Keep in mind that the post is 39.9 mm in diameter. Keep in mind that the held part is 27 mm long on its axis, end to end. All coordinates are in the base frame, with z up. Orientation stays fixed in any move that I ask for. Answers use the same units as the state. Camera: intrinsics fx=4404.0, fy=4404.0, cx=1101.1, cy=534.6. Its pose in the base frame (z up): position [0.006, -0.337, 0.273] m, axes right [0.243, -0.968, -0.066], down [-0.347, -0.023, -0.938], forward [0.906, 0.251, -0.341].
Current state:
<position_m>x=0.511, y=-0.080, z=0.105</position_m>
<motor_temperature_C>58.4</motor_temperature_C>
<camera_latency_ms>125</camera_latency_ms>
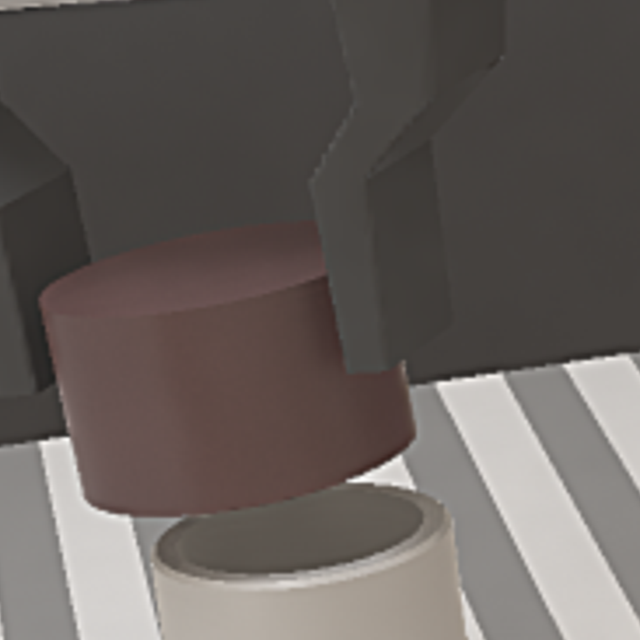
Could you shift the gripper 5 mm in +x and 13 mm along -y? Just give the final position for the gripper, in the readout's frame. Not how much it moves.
x=0.516, y=-0.093, z=0.105

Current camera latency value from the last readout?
125 ms
